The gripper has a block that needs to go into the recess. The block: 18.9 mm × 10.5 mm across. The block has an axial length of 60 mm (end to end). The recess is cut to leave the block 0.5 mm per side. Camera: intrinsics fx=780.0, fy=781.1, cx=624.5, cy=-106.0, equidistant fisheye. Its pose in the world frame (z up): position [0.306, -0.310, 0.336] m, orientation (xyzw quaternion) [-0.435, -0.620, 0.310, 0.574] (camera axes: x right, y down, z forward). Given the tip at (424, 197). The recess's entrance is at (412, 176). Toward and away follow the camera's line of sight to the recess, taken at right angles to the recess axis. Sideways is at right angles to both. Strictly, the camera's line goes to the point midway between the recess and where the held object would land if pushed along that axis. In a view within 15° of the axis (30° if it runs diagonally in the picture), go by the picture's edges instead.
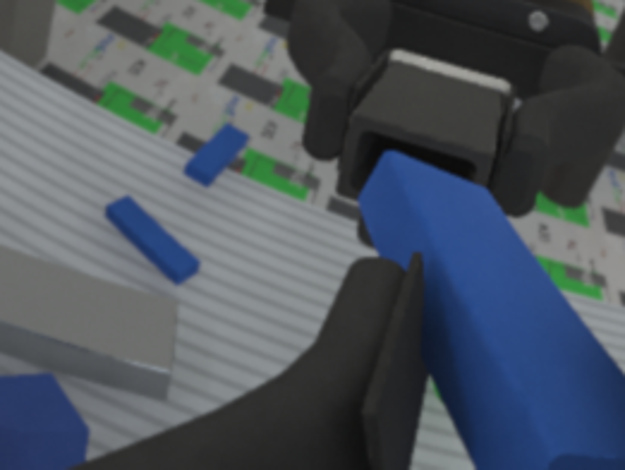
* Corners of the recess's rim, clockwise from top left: (361, 127), (478, 162), (462, 222), (347, 188)
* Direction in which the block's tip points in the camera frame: [-0.48, -0.16, 0.86]
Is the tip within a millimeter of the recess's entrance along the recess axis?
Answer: No
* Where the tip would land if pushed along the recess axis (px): (432, 174)
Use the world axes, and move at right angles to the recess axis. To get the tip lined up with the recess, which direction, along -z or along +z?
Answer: -z
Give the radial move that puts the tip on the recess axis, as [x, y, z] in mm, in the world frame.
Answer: [0.3, -2.9, -1.8]
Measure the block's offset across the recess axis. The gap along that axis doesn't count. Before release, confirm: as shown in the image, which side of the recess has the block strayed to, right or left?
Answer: Right
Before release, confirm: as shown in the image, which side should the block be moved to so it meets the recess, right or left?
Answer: Left
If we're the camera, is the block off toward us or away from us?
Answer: toward us
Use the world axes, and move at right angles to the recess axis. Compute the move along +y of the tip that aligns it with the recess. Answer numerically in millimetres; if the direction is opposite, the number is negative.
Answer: -2.9
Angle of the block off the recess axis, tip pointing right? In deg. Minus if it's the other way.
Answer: -24
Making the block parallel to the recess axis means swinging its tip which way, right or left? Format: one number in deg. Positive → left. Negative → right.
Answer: -24
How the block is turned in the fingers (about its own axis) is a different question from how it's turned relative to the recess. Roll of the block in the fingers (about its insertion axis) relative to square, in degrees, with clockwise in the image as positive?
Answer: 33°
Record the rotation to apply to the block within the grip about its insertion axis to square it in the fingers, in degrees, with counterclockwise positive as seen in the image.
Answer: +33°
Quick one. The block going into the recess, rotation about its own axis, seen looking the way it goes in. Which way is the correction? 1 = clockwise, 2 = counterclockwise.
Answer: 2
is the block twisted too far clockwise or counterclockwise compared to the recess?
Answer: clockwise
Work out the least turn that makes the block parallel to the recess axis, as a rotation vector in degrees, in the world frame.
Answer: [4, 3, -24]
